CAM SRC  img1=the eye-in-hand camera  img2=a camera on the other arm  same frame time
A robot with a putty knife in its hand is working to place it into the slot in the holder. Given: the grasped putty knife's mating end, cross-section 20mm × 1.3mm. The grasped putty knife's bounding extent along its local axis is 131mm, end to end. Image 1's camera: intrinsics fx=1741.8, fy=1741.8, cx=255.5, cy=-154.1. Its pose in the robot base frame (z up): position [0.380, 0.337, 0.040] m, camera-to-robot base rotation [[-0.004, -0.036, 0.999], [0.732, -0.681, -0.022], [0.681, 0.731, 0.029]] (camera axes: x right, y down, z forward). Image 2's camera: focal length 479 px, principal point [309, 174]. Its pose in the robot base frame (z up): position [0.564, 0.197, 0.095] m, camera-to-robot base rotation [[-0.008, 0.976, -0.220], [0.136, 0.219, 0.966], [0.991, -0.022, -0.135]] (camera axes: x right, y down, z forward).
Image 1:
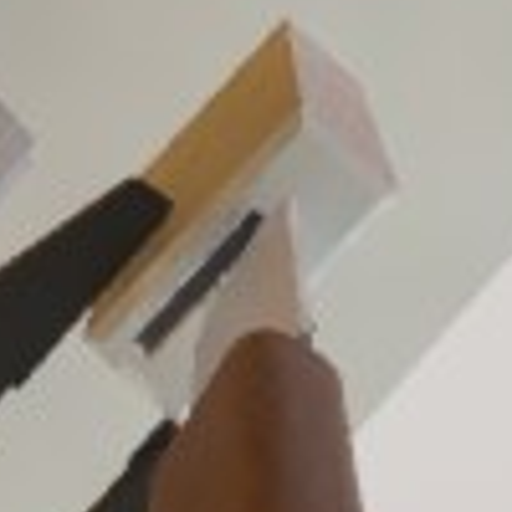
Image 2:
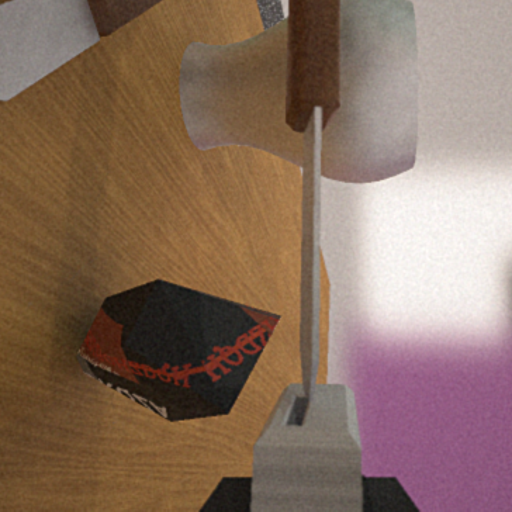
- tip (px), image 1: [246, 252]
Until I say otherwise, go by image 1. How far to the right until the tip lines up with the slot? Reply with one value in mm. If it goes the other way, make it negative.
-5.2
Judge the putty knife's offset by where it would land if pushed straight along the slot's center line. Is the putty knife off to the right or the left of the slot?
It's off to the right.
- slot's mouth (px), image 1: [201, 282]
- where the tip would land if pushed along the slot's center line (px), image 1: [246, 250]
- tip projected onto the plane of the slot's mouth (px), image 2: [307, 399]
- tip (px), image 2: [307, 396]
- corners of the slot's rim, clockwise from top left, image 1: [254, 209], [271, 225], [149, 356], [132, 340]
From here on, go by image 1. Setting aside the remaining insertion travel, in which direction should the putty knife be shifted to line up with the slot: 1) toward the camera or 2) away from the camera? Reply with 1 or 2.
2
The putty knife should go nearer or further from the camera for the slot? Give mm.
Further, 4.1 mm.
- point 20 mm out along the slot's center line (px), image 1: [197, 336]
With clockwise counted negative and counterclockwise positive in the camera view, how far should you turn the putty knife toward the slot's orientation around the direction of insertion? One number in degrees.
-11.2°
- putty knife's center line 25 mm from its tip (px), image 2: [309, 267]
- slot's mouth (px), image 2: [298, 407]
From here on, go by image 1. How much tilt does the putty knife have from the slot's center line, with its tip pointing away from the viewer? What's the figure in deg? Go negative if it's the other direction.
0.0
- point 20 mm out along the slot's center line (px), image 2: [300, 295]
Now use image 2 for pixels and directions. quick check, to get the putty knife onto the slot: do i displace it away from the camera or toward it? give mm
toward the camera, 6.3 mm
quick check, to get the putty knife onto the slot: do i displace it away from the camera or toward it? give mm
toward the camera, 6.3 mm
